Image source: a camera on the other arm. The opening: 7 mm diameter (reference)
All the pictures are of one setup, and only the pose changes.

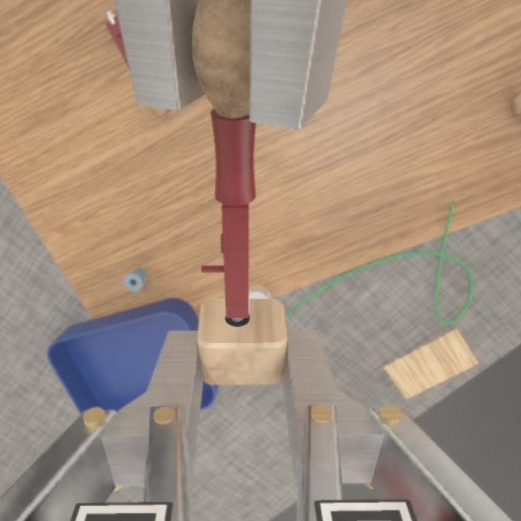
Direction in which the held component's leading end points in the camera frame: [0.00, 0.73, 0.69]

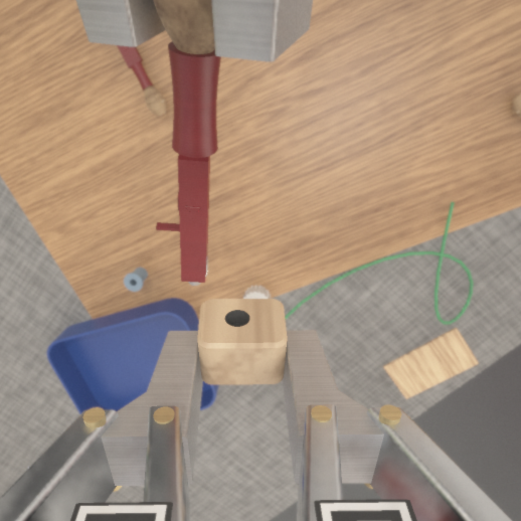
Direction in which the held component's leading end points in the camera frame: [-0.09, 0.66, 0.74]

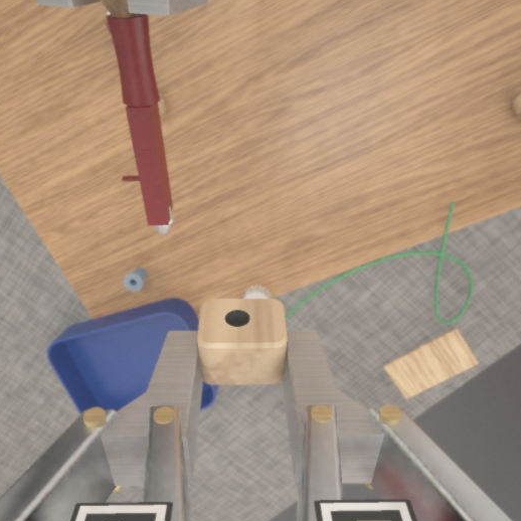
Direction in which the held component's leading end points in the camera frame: [0.02, 0.73, 0.68]

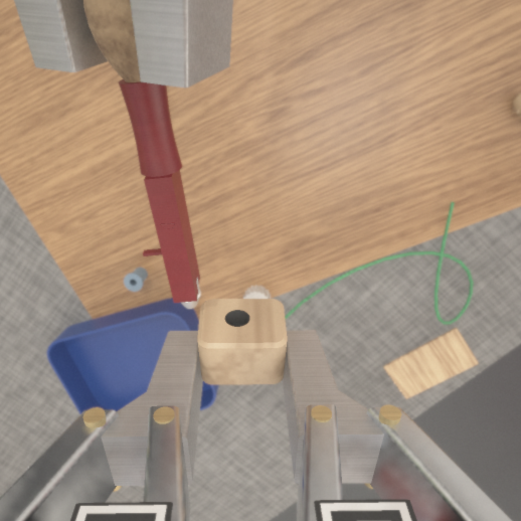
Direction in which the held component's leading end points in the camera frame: [0.10, 0.78, 0.62]

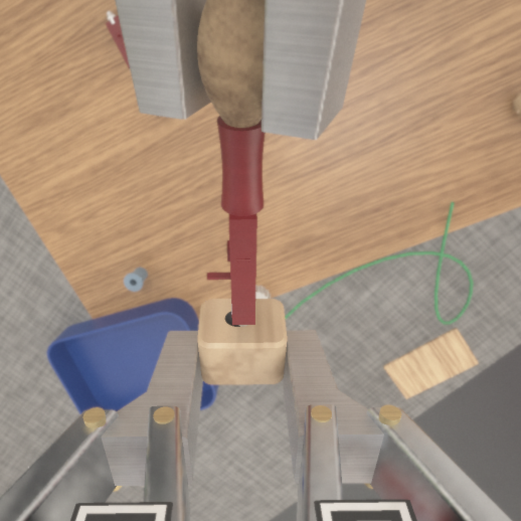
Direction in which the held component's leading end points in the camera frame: [0.00, 0.68, 0.73]

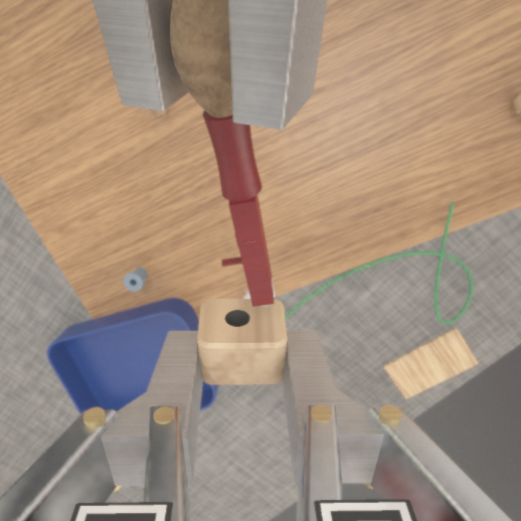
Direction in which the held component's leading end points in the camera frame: [0.17, 0.66, 0.73]

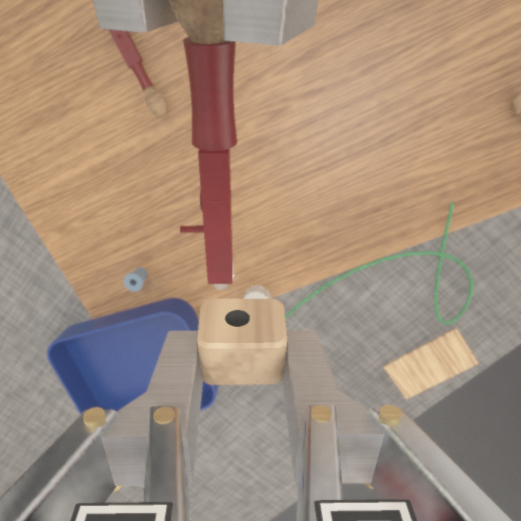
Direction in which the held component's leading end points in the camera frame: [0.00, 0.73, 0.69]

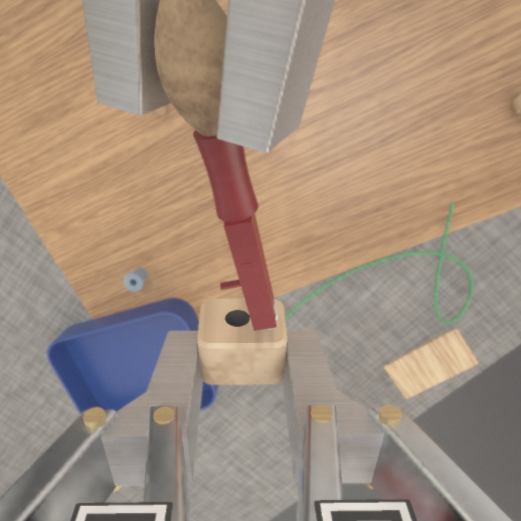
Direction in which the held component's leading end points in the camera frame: [0.21, 0.69, 0.70]
